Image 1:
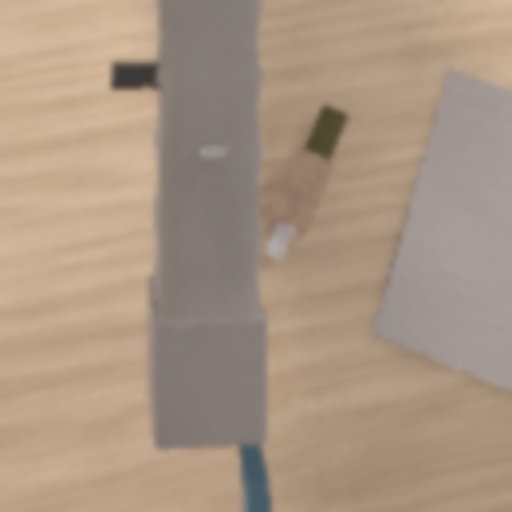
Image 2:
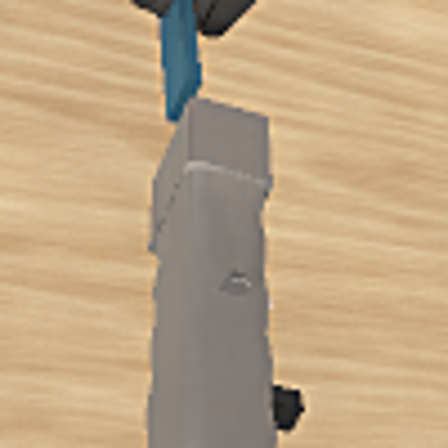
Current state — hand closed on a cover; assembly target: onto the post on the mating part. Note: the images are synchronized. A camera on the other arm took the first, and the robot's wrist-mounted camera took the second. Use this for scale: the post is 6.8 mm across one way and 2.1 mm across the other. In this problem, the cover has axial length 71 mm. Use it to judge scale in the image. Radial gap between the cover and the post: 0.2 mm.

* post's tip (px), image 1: (253, 462)
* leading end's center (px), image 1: (203, 411)
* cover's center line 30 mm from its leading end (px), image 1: (206, 83)
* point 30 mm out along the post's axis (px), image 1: (231, 129)
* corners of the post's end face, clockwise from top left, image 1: (238, 443), (260, 440), (270, 482), (246, 485)
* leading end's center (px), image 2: (210, 149)
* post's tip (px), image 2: (184, 101)
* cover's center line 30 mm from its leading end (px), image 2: (208, 379)
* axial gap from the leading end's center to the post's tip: 3.5 mm
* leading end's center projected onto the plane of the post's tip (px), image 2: (207, 128)
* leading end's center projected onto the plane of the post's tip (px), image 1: (206, 449)

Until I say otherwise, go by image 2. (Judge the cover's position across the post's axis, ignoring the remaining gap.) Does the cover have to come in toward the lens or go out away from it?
in
